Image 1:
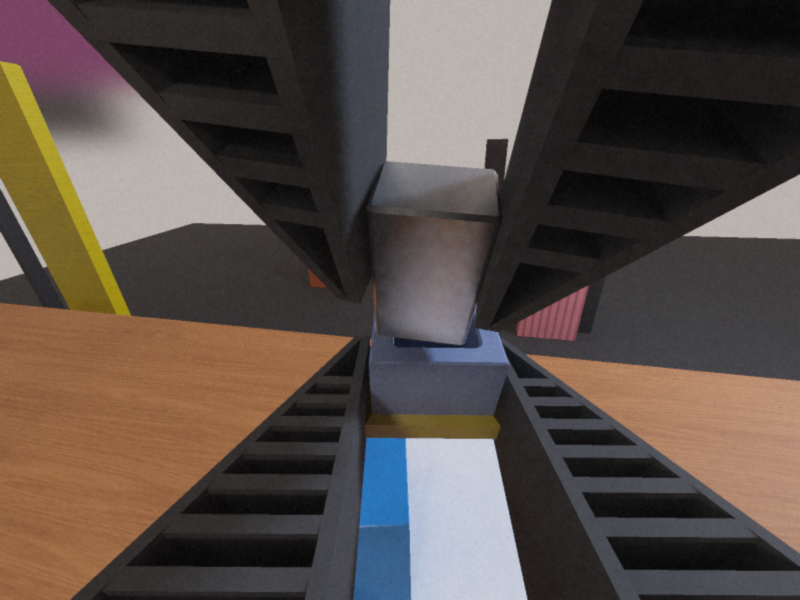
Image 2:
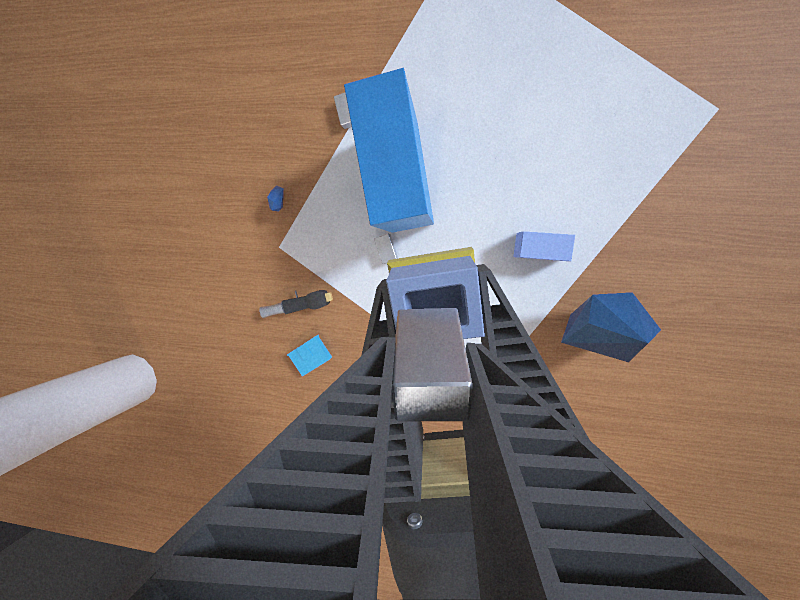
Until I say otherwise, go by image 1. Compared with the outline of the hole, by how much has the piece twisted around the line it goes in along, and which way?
Clockwise, 7.4°.
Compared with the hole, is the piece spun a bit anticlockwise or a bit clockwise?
clockwise
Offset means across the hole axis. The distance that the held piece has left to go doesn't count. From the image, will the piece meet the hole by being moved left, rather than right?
No
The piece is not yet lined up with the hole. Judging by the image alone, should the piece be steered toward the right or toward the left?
Toward the right
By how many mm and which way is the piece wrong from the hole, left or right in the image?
2 mm left
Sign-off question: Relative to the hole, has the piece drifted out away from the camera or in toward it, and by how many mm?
In toward the camera, 3 mm
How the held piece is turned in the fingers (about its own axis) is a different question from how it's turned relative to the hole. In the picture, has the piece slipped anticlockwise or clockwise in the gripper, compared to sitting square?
anticlockwise
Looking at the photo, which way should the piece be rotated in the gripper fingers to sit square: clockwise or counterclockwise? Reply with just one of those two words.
clockwise
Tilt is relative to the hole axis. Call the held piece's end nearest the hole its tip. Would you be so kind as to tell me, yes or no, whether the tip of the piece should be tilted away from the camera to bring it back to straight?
No
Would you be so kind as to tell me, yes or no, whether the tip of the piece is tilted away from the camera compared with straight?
Yes
